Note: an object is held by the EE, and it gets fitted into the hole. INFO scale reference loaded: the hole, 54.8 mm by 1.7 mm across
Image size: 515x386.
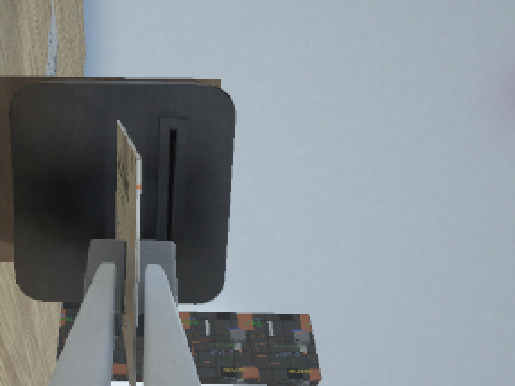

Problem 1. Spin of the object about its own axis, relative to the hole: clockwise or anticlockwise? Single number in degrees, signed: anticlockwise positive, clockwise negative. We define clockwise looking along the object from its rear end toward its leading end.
0

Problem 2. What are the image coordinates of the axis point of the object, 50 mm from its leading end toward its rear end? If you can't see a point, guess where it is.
(125, 239)

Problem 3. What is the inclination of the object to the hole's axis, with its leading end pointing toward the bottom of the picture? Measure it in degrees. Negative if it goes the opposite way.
0

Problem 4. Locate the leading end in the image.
(117, 198)

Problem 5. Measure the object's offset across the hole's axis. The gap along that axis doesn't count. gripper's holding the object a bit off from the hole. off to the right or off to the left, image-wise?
to the left

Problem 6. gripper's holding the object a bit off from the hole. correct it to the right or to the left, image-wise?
to the right

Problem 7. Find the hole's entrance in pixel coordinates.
(170, 209)

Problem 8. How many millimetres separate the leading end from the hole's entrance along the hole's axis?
Unclear from nearly end-on: probably 0 to 8 mm. A side view would help.

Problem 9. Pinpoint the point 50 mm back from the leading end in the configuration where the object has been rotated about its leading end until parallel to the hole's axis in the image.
(112, 239)

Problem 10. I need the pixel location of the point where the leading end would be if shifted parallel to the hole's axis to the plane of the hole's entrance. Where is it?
(117, 198)

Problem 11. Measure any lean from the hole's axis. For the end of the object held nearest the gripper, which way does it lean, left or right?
right

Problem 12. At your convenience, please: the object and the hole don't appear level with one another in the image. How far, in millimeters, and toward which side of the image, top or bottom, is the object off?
Toward the top, 3.7 mm

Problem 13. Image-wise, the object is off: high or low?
High

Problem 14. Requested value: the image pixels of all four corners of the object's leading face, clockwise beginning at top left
(116, 124), (119, 124), (117, 268), (115, 268)

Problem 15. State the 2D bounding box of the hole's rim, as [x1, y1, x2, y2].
[165, 132, 175, 280]

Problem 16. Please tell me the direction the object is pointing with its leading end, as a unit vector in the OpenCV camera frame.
[-0.04, -0.26, 0.96]

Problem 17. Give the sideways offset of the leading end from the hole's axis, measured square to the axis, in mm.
18.9 mm
